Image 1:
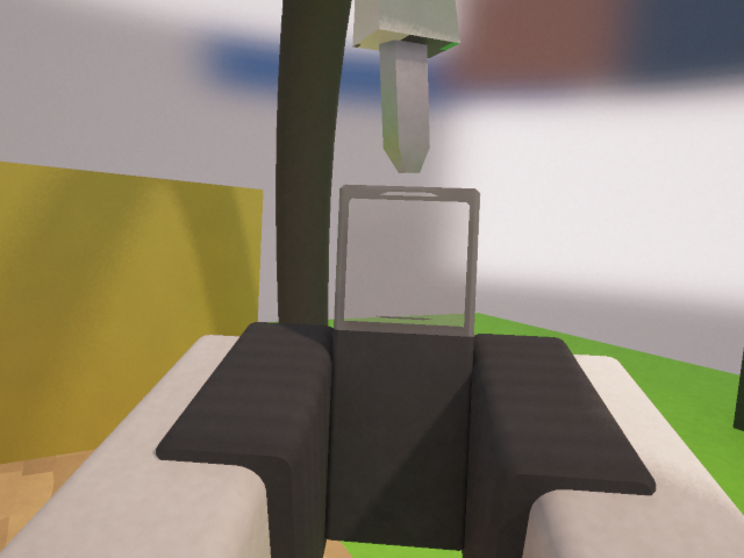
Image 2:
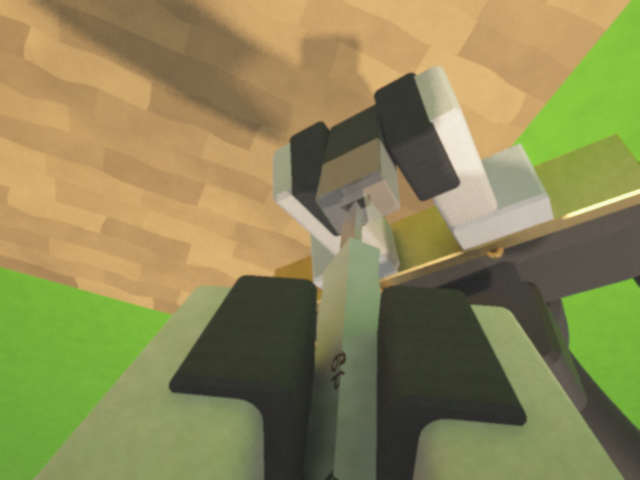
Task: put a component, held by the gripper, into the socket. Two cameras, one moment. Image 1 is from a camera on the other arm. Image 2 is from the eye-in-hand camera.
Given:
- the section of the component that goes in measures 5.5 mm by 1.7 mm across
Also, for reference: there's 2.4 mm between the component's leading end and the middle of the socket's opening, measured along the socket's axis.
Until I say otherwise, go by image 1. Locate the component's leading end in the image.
(410, 173)
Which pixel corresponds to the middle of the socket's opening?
(409, 193)
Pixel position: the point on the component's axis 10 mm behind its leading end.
(407, 72)
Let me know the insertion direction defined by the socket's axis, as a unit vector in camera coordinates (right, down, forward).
[-0.04, 1.00, 0.01]
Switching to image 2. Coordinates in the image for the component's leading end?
(354, 206)
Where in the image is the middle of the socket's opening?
(357, 205)
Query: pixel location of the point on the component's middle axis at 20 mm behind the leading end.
(347, 301)
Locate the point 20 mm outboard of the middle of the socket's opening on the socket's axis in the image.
(353, 281)
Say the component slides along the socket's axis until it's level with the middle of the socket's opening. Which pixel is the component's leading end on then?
(354, 199)
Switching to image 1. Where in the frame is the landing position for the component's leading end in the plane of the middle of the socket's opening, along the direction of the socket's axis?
(409, 196)
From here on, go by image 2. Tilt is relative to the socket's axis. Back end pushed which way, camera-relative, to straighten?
Toward the camera.
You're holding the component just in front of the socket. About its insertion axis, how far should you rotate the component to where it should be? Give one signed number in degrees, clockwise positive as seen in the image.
+34°
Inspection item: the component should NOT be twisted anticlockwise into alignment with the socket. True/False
True
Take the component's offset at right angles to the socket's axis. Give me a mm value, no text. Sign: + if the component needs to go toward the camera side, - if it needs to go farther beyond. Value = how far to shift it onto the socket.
-1.2
